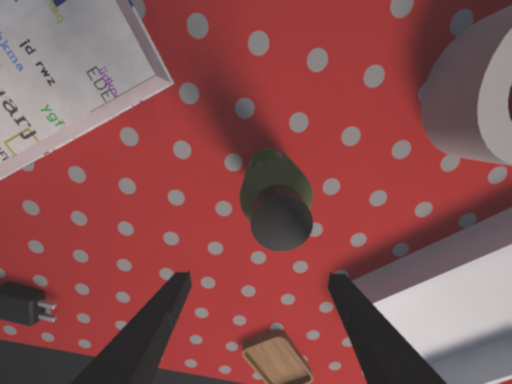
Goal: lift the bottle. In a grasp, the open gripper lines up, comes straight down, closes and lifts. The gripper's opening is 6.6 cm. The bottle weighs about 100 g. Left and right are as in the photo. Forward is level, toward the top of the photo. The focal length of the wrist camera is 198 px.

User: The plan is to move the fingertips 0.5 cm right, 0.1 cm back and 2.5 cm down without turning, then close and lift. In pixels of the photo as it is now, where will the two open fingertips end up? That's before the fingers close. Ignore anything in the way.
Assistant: (212, 248) and (322, 249)

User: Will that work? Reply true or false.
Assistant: false

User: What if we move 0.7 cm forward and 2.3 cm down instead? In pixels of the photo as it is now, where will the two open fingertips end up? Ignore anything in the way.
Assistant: (202, 239) and (317, 240)

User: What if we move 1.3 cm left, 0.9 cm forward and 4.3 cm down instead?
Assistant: (191, 220) and (288, 220)
